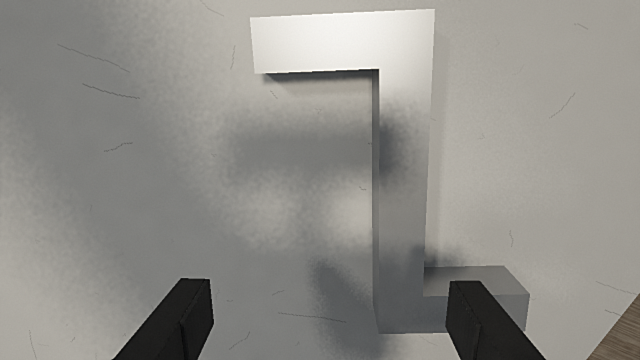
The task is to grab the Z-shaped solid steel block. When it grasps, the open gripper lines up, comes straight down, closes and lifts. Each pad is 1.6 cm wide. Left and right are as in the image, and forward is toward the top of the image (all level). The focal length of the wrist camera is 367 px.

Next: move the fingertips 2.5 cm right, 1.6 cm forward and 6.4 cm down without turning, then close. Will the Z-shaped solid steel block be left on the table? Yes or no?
No

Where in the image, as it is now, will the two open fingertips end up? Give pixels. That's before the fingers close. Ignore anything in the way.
(304, 191) and (461, 191)

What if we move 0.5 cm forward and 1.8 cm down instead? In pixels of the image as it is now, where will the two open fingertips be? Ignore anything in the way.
(226, 258) and (432, 260)
